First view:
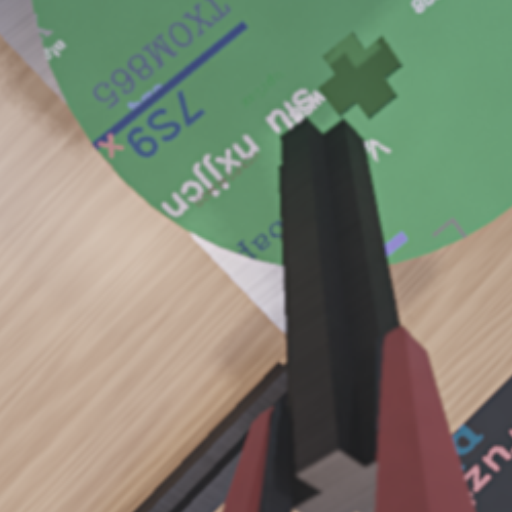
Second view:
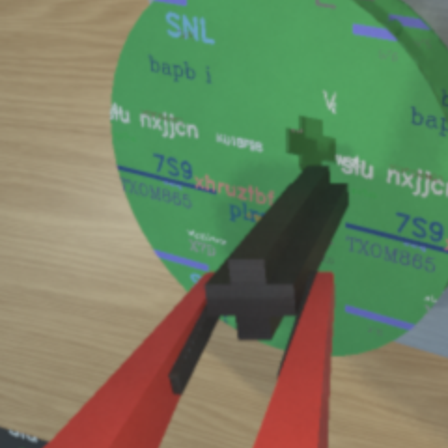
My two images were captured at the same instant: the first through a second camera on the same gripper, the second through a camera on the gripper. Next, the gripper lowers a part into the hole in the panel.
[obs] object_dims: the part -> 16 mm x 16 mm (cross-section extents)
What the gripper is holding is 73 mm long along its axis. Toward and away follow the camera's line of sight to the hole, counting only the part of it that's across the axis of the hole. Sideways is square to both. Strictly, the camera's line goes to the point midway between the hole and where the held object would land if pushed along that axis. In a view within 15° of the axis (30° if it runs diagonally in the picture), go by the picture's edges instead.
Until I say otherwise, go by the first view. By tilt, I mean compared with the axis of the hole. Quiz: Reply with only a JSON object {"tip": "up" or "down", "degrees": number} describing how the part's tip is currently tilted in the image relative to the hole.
{"tip": "up", "degrees": 17}
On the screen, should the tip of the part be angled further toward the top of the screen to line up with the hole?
No
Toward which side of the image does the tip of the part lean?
Right
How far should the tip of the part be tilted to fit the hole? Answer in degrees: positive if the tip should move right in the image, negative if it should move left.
-12°
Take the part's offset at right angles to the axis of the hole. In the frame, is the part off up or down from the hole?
down
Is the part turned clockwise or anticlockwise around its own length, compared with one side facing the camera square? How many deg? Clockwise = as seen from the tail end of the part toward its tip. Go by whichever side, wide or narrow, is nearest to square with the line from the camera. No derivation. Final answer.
anticlockwise, 35°
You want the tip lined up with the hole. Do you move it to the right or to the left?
right
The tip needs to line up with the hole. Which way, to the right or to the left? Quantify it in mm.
right, 16.8 mm
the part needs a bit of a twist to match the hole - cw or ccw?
cw
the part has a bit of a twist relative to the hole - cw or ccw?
ccw
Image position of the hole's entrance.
(361, 76)
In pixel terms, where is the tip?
(321, 153)
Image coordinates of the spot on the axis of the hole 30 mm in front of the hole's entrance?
(412, 105)
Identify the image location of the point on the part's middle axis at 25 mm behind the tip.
(330, 236)
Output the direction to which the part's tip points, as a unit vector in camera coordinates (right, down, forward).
[-0.11, -0.61, 0.78]
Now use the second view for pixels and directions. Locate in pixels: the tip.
(320, 193)
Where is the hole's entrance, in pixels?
(310, 145)
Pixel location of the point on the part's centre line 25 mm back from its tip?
(302, 220)
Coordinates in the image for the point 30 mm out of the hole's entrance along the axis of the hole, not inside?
(254, 174)
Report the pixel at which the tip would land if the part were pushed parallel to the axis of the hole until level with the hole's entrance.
(363, 166)
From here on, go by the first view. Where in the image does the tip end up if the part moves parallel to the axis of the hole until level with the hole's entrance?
(287, 121)
